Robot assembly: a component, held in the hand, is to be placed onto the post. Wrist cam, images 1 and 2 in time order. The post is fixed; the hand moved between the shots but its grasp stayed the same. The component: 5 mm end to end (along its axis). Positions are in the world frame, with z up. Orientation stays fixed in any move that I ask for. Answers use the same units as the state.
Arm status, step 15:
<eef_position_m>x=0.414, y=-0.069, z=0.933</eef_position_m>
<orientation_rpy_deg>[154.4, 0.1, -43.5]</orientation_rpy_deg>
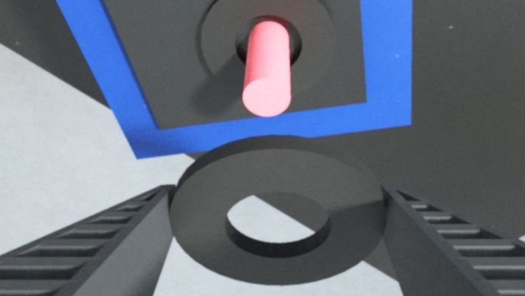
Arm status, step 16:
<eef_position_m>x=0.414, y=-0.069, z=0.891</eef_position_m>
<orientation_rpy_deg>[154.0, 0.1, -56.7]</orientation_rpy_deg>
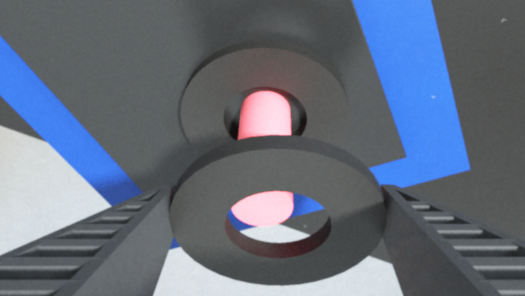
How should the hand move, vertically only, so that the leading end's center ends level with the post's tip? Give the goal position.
x=0.414, y=-0.069, z=0.890

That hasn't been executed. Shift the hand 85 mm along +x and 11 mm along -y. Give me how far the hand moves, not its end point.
x=0.085, y=-0.011, z=0.000

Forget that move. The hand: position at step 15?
x=0.414, y=-0.069, z=0.933

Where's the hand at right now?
x=0.414, y=-0.069, z=0.891
